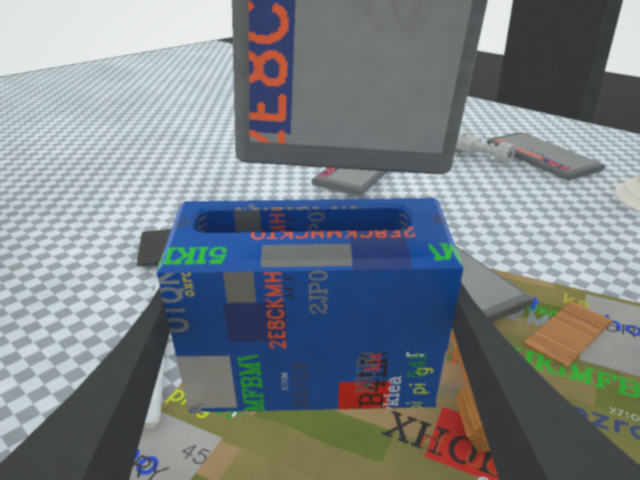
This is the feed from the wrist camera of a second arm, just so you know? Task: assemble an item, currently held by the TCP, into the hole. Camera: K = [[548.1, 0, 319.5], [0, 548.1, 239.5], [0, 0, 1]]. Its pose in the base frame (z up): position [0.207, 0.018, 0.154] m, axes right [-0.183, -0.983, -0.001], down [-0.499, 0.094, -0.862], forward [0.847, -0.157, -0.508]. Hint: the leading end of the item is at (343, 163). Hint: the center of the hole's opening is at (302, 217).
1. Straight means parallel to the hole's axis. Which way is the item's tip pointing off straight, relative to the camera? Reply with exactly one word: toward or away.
toward

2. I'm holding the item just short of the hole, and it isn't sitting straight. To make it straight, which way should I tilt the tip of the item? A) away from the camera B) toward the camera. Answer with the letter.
A

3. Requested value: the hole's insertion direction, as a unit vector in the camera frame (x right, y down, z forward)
[0.00, 0.80, 0.59]

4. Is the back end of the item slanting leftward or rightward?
It slants rightward.

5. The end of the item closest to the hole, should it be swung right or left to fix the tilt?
It should be swung right.

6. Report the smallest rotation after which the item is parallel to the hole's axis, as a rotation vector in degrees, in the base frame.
[-4, -2, 0]

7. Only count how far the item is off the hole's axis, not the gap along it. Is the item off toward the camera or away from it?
away

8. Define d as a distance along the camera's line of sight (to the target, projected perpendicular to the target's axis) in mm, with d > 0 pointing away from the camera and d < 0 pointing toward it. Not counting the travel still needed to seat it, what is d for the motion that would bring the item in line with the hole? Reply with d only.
-2.4

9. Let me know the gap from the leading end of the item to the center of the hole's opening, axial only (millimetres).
11.8 mm

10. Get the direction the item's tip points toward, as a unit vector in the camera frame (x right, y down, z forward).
[-0.06, 0.83, 0.55]

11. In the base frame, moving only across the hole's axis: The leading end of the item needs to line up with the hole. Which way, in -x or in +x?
-x

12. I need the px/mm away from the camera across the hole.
2.6

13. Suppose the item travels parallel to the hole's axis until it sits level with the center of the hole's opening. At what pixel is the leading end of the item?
(342, 211)

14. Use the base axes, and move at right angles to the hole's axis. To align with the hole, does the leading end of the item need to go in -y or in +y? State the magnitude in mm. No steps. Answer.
+y, 8.8 mm

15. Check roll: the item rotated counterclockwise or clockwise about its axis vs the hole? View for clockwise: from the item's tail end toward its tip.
clockwise

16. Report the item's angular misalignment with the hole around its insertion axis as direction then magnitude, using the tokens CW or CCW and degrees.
CW 2
